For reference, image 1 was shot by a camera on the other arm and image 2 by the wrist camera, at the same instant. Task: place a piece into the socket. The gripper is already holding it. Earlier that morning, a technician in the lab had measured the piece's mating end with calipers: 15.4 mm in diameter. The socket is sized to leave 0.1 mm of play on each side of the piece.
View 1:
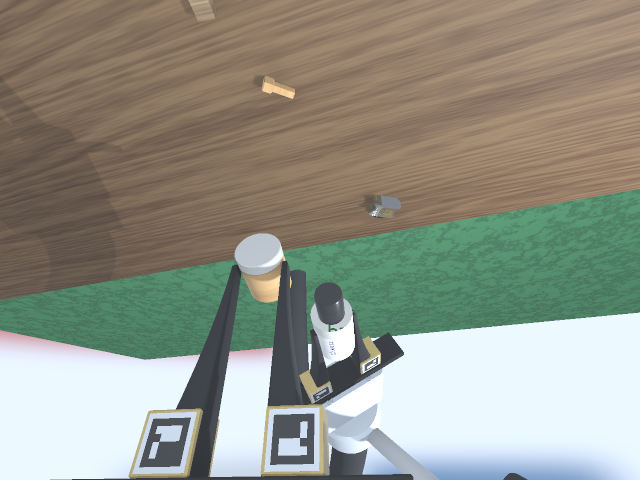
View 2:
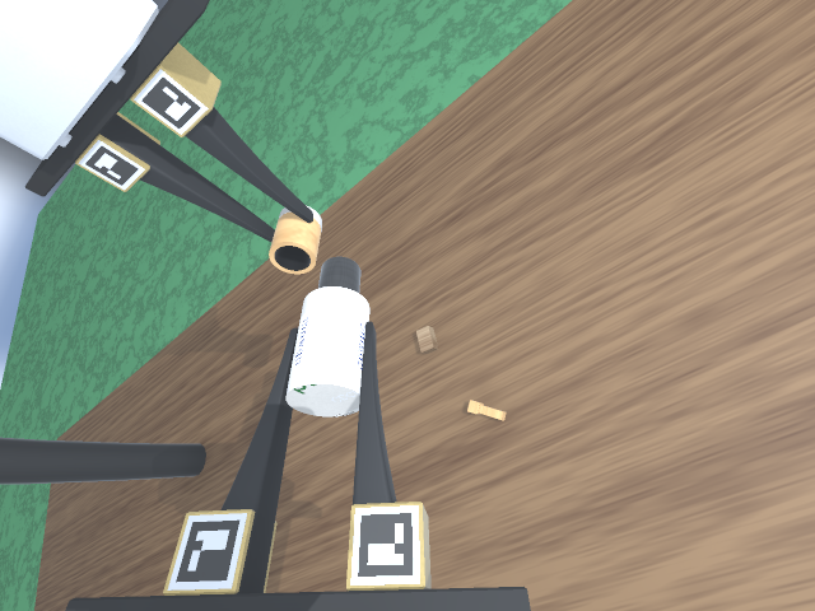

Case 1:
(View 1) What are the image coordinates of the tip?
[328, 293]

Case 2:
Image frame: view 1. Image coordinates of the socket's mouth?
[270, 284]

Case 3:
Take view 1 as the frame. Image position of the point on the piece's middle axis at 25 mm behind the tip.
[332, 318]

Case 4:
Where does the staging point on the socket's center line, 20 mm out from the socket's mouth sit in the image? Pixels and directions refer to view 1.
[279, 307]

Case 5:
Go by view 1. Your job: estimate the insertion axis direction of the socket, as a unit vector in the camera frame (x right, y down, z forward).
[-0.12, -0.70, -0.70]

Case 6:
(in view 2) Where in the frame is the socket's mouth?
[292, 258]

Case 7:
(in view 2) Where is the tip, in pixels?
[341, 269]

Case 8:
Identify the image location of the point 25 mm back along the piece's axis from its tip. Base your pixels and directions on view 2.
[335, 321]

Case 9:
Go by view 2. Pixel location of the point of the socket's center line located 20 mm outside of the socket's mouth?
[284, 293]

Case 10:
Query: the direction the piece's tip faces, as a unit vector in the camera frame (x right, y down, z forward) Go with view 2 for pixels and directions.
[-0.02, -0.79, 0.62]

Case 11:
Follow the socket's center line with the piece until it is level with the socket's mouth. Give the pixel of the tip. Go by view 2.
[344, 239]

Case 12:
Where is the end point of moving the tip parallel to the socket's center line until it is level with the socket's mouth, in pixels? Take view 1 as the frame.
[324, 272]

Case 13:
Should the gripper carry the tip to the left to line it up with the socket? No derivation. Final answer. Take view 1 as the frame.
Yes

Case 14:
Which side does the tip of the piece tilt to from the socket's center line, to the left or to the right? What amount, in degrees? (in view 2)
0°

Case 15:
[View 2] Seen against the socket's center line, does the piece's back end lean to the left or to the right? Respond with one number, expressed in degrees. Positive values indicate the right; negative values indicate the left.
0
